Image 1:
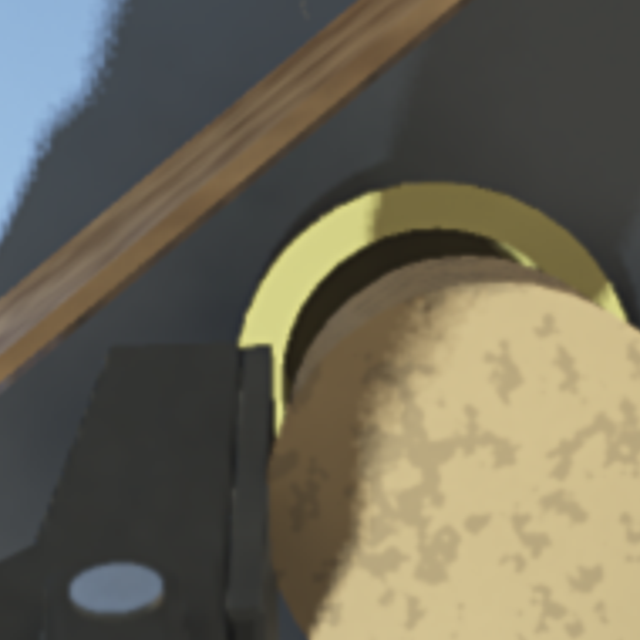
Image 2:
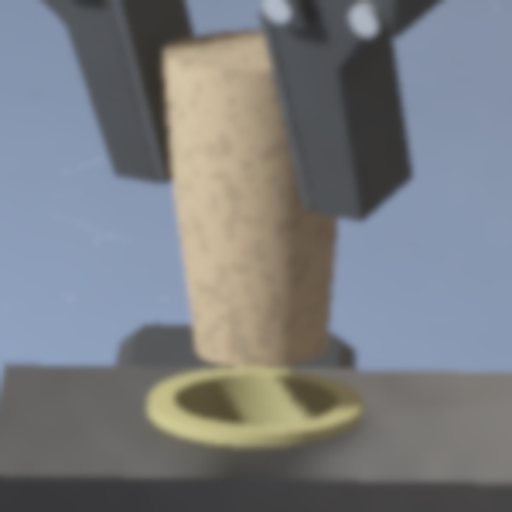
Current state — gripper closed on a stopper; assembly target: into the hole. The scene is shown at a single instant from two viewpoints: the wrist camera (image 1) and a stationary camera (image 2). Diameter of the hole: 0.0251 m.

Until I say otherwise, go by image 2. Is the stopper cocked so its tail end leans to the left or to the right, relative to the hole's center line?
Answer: left
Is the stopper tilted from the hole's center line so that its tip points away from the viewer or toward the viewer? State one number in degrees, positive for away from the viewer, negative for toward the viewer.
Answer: 0.4
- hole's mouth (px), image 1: [435, 382]
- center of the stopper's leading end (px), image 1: [449, 385]
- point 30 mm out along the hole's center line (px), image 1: [469, 435]
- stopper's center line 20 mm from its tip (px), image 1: [465, 430]
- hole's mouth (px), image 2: [256, 399]
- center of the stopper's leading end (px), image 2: [262, 347]
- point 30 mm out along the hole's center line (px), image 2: [258, 207]
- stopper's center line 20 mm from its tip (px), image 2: [258, 218]
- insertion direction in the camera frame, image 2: [-0.04, 0.94, 0.33]
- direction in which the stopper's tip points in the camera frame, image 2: [0.01, 0.94, 0.34]
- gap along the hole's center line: 8.2 mm
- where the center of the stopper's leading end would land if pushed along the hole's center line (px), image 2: [261, 399]
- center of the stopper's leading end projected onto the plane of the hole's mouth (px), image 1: [440, 373]
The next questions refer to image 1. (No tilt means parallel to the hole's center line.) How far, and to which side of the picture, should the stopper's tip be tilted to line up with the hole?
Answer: 1.7° to the left
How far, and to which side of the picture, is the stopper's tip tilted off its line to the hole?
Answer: 1.7° to the right
